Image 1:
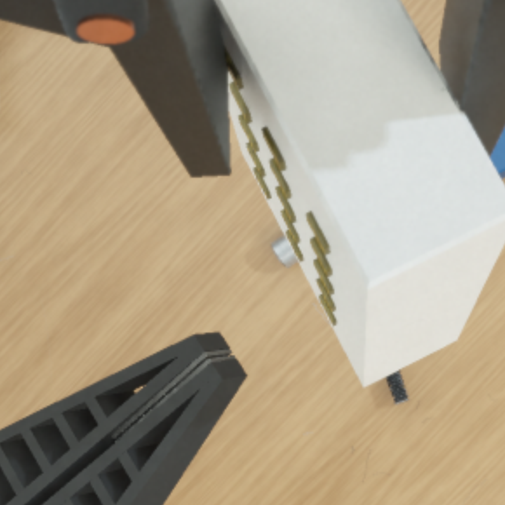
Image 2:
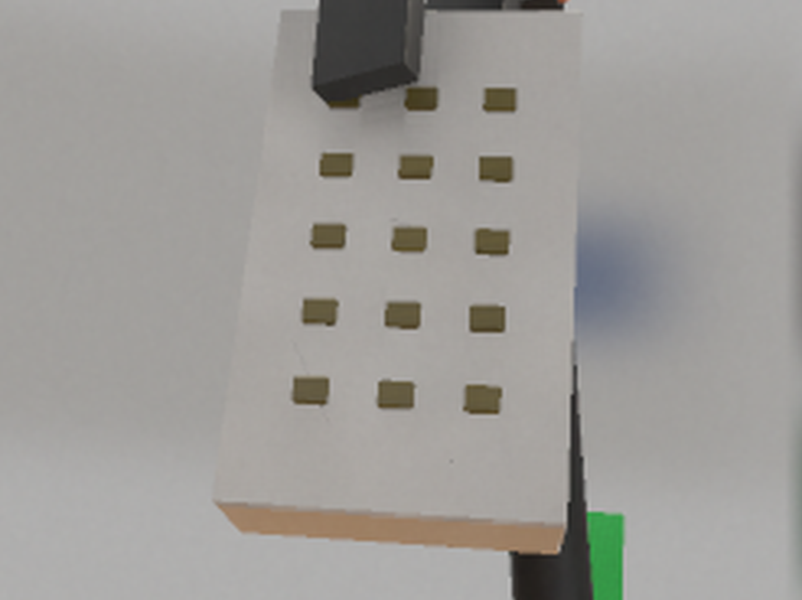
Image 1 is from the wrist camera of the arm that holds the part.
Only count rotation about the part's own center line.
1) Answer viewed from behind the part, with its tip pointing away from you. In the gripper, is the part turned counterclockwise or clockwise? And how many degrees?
24° counterclockwise
